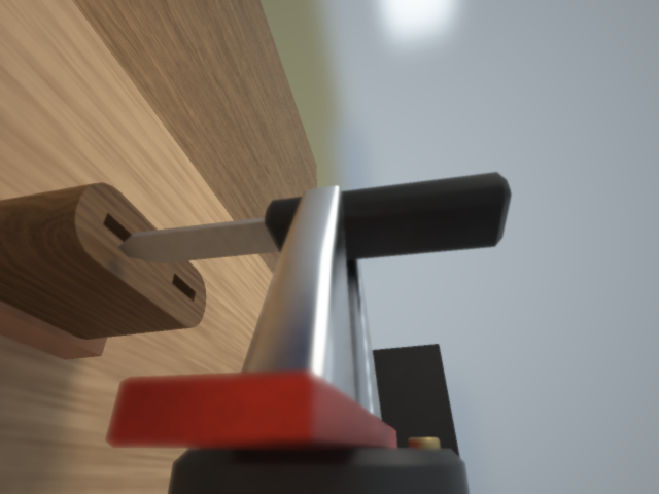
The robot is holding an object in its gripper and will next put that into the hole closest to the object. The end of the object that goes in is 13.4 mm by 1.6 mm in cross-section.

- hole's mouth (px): [123, 234]
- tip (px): [123, 251]
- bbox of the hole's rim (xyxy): [102, 212, 140, 253]
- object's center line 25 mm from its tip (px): [198, 243]
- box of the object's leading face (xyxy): [118, 245, 128, 256]
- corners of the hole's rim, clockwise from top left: [107, 212], [140, 242], [137, 253], [102, 224]
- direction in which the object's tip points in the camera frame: [-0.98, 0.10, 0.18]
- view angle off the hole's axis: 53 degrees
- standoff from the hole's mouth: 2.1 mm
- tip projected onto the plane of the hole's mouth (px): [117, 252]
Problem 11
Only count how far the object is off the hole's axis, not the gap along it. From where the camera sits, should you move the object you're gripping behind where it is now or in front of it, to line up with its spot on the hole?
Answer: Behind
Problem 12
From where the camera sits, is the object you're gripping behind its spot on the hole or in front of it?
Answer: In front
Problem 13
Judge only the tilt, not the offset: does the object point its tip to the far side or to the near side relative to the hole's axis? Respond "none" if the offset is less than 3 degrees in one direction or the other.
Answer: none
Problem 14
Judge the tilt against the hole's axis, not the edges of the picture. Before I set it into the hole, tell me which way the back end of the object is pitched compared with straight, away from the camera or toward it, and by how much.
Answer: Toward the camera by 2°
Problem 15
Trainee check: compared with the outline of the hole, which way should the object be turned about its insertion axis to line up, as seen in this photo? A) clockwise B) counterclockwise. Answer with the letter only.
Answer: B
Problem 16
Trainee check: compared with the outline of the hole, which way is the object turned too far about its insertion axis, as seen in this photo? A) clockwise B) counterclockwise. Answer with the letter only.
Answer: A
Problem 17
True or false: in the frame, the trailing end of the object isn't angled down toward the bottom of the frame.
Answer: False
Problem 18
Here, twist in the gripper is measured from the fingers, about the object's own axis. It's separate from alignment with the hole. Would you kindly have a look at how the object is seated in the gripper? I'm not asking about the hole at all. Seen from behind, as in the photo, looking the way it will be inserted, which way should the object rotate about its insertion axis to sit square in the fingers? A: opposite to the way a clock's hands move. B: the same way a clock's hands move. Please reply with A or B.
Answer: A
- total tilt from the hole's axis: 3 degrees
